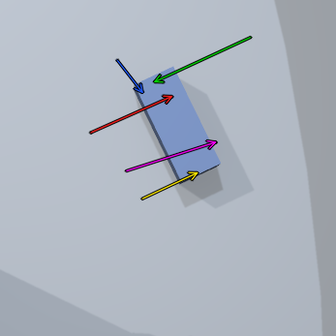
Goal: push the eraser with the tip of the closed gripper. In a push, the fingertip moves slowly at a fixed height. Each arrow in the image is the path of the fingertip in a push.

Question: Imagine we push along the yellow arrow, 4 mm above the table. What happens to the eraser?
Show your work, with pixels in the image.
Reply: The push goes from (142, 198) to (197, 172).
In the image, it goes mostly right.
The center of mass is at (176, 126).
The push's line passes below the center of mass.
Pushing right, below the center of mass, turns it counterclockwise.
Answer: It slides, and turns counterclockwise by about 30° (seen from above).
